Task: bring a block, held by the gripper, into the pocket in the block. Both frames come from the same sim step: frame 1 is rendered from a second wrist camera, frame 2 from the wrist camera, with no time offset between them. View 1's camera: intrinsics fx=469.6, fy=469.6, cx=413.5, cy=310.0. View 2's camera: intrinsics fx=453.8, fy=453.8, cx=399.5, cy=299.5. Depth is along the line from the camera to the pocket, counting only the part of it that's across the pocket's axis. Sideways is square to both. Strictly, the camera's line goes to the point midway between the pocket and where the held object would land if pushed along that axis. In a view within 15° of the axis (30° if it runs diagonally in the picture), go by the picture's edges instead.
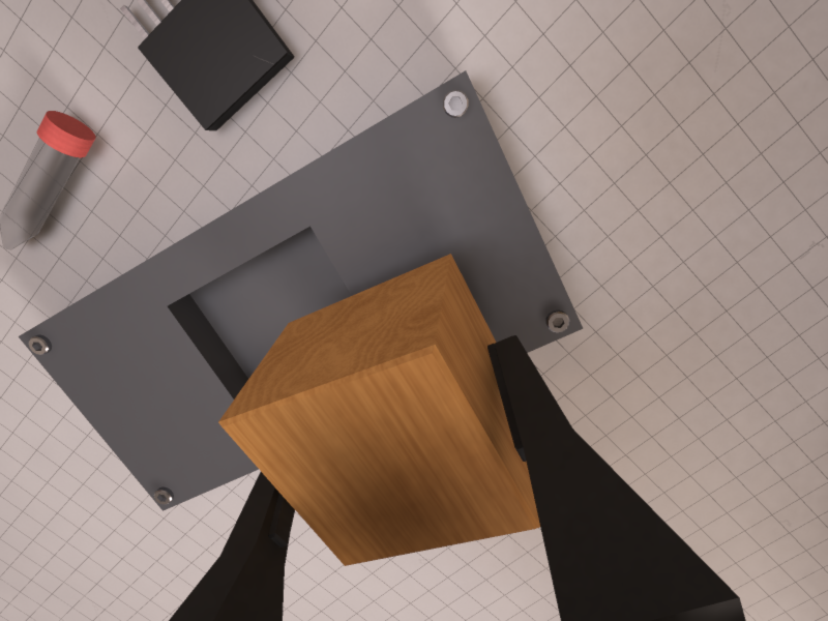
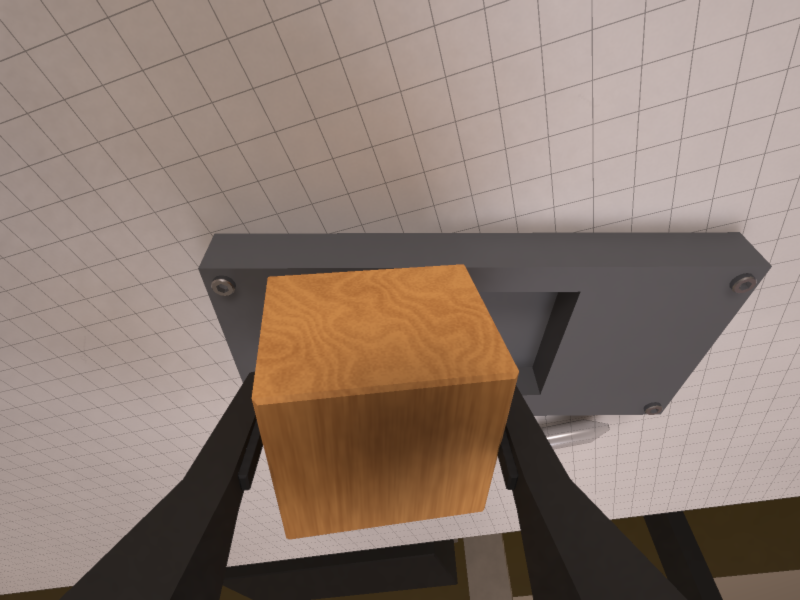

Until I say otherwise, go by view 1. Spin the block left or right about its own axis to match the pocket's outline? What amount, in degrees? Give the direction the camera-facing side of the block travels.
left, 2°
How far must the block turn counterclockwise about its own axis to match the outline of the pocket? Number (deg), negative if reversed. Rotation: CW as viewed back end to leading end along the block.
+2
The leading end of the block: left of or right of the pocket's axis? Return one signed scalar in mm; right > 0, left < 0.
+33.6
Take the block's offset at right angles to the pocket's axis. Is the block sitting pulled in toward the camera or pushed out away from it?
Pulled in toward the camera, 18.5 mm.
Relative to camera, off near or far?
Near
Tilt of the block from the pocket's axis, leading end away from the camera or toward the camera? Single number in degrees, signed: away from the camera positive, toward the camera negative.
-11
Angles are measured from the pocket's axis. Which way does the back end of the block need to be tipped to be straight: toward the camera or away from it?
The back end needs to be tipped toward the camera.
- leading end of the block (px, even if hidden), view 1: (409, 361)
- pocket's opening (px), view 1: (284, 342)
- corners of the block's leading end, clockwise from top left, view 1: (294, 322), (449, 256), (522, 399), (378, 441)
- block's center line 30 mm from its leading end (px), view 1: (389, 443)
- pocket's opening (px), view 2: (479, 350)
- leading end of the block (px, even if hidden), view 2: (369, 341)
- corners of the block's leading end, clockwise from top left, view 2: (272, 277), (459, 265), (444, 390), (294, 406)
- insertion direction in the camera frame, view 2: [-0.02, -0.70, 0.72]
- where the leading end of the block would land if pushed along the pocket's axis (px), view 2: (371, 312)
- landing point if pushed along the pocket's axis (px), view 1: (412, 344)
